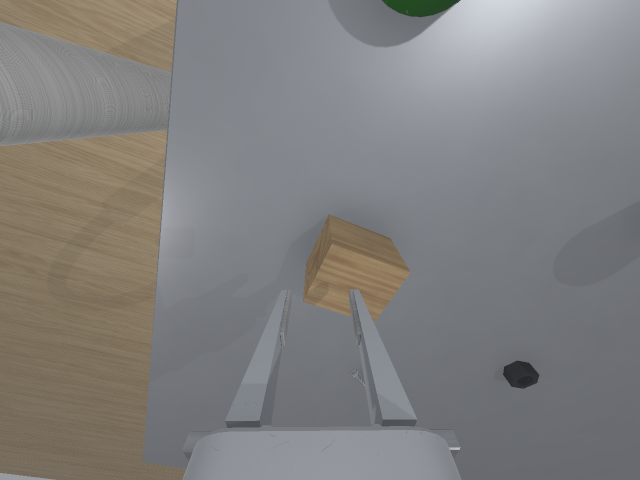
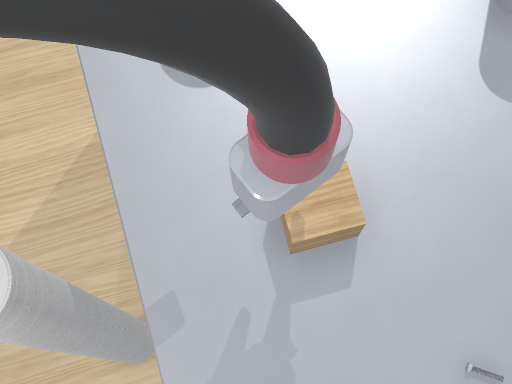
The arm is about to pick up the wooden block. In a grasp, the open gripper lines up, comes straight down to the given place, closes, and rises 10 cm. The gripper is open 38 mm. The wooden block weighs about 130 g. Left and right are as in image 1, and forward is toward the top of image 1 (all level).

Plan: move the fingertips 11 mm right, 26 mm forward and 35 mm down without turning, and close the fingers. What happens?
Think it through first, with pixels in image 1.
Open fingertips: [309, 235] and [360, 234]
Their height above the table: 47 mm
Way in: clear.
The fingers overlap it by 9 mm from their tips.
They only catch its edge, so the first finger pushes it aside.
Answer: A finger catches its edge, and pushes it aside.
